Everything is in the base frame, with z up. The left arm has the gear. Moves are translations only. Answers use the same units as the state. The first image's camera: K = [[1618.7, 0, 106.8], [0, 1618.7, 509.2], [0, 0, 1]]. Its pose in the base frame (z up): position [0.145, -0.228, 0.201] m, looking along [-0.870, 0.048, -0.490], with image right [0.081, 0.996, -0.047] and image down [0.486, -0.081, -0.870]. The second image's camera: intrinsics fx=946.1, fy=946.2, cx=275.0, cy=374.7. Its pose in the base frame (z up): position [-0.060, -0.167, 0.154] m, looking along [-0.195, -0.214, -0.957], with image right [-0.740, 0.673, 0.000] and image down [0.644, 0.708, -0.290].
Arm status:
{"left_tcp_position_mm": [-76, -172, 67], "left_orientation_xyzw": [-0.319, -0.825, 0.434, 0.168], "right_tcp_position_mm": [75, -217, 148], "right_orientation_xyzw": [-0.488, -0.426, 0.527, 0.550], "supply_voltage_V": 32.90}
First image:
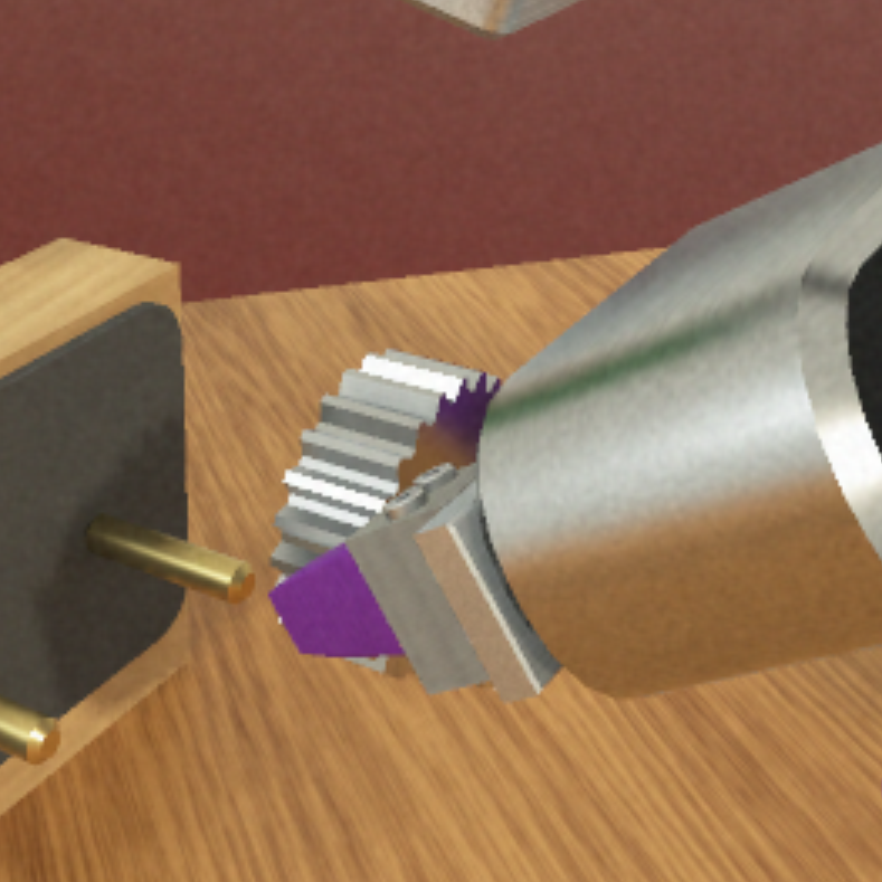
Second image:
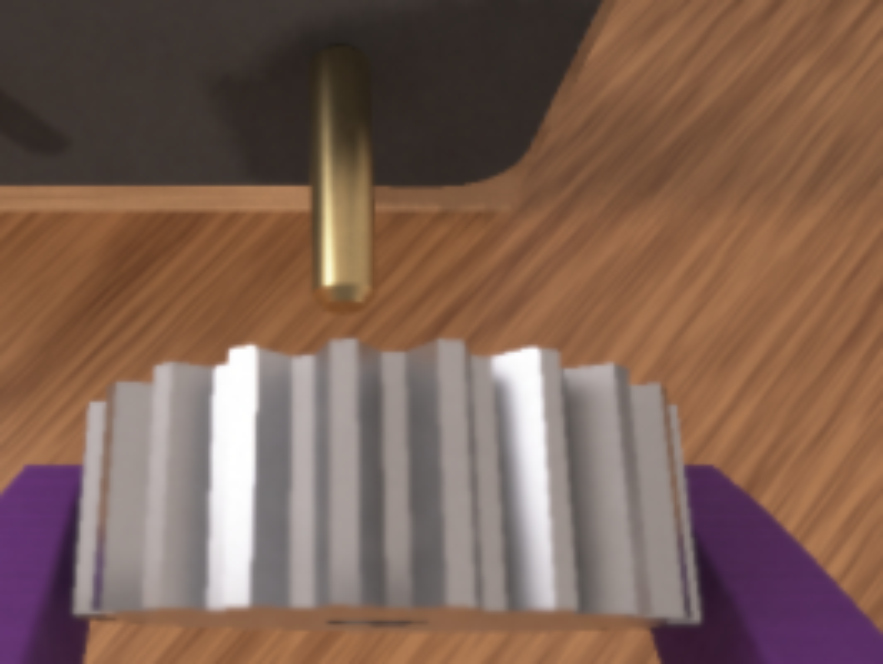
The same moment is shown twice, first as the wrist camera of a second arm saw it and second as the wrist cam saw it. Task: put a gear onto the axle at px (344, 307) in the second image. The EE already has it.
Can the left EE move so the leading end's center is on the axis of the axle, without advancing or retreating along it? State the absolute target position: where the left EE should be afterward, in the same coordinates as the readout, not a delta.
[-76, -172, 44]
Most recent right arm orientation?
[-0.488, -0.426, 0.527, 0.550]
